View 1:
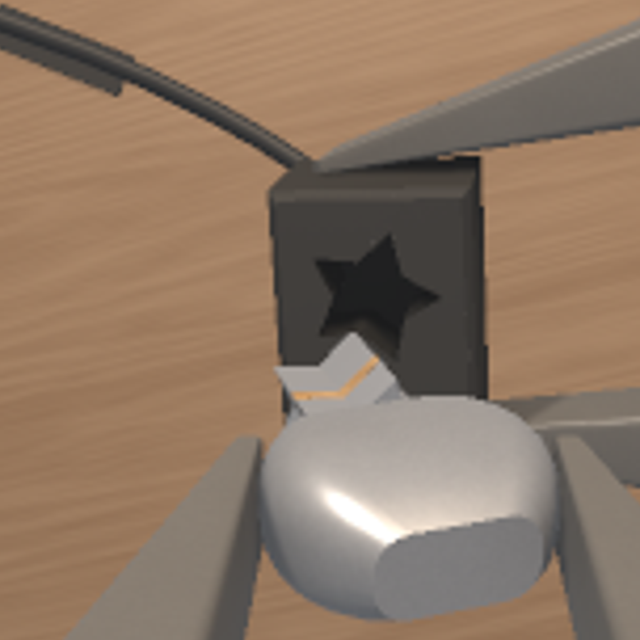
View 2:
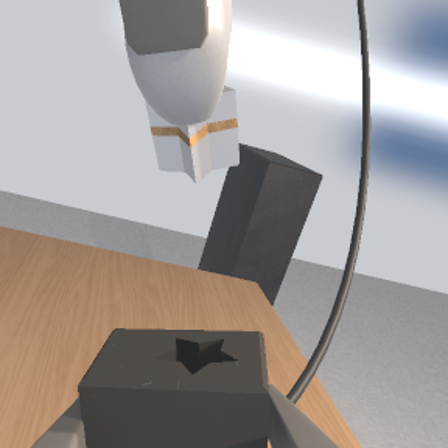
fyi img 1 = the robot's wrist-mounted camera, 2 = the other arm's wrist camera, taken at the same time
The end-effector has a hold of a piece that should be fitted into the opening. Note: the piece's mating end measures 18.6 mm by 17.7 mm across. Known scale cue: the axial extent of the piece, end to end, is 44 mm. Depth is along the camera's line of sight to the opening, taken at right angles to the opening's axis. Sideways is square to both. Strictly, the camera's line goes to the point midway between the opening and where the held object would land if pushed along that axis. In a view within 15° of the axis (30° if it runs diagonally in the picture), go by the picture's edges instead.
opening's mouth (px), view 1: (371, 298)
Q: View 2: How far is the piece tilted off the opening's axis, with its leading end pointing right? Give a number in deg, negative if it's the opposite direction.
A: 5.8
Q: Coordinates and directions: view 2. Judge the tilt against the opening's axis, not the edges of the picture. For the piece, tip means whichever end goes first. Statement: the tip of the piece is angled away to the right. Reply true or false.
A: true
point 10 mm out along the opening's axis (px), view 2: (196, 319)
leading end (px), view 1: (331, 397)
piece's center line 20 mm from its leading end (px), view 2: (188, 73)
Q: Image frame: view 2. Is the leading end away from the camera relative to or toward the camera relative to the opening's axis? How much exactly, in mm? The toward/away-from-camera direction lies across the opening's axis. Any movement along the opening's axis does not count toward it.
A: toward, 3 mm
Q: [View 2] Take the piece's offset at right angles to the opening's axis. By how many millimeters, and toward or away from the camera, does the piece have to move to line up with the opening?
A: 3 mm away from the camera.
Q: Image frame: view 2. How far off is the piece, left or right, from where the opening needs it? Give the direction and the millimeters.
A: 2 mm right
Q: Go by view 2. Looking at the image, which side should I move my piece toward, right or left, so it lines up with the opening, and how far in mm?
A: Left, 2 mm
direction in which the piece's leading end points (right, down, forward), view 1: [-0.28, -0.27, 0.92]
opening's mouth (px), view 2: (196, 353)
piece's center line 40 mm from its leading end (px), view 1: (445, 549)
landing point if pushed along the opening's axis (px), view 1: (384, 286)
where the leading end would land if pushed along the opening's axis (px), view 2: (203, 357)
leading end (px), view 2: (200, 161)
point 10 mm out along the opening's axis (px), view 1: (362, 316)
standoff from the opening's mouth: 51 mm
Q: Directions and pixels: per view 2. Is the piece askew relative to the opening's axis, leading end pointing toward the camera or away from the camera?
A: away
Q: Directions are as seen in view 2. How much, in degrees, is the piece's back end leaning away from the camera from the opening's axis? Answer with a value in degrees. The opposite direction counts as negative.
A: -27.0
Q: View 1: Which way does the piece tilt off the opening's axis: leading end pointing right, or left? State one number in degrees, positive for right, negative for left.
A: -25.7
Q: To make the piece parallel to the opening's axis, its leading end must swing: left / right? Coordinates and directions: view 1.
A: right
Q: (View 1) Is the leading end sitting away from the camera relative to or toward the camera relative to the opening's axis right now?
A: toward
